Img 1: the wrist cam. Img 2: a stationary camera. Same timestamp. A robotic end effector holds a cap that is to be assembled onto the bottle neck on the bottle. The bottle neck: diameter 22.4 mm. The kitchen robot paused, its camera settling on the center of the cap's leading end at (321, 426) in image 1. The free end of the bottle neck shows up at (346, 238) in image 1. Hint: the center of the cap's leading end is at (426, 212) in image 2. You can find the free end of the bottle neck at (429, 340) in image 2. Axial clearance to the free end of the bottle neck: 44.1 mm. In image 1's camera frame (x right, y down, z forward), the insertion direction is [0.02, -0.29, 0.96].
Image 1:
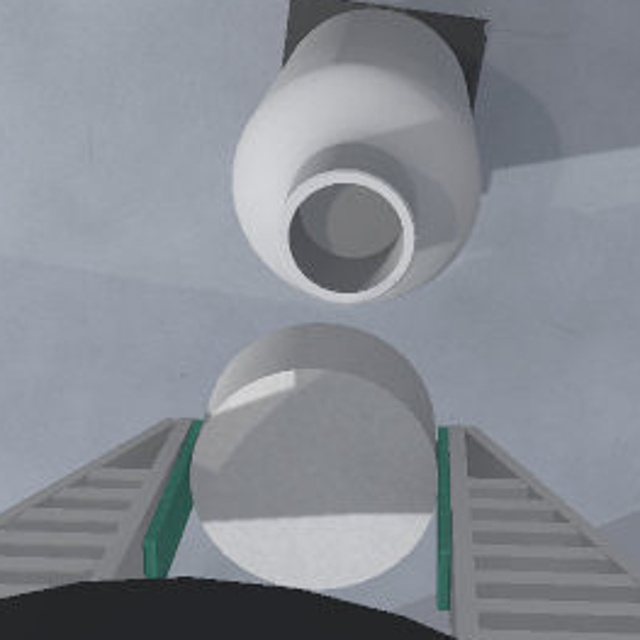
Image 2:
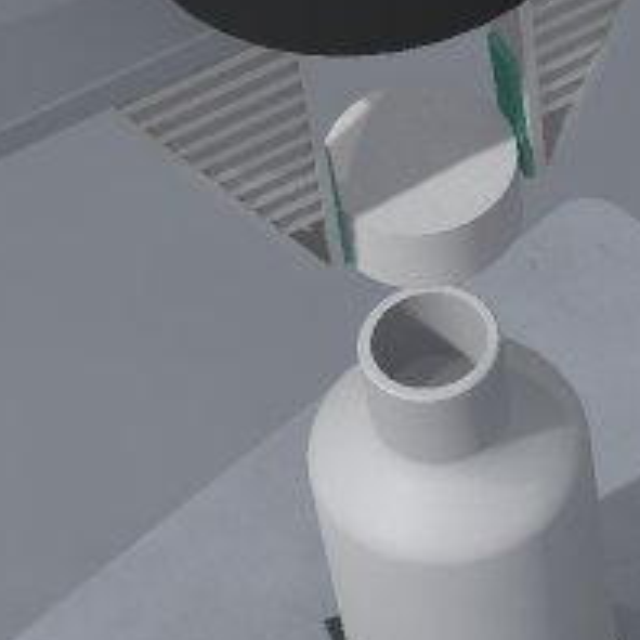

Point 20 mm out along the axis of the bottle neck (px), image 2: (415, 263)
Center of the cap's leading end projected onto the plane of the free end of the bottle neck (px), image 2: (456, 385)
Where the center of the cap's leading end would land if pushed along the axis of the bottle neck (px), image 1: (344, 296)
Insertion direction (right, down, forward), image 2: [0.15, 0.61, 0.78]
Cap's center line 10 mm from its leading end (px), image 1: (316, 468)
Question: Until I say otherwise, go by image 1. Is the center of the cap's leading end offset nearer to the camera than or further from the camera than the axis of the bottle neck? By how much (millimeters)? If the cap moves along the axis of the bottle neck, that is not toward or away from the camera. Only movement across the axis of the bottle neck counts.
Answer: Further, 9.7 mm
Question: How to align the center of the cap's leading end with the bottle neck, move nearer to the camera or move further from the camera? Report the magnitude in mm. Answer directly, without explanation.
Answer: Nearer, 9.7 mm
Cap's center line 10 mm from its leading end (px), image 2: (420, 170)
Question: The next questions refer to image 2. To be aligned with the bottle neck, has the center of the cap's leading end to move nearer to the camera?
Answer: No
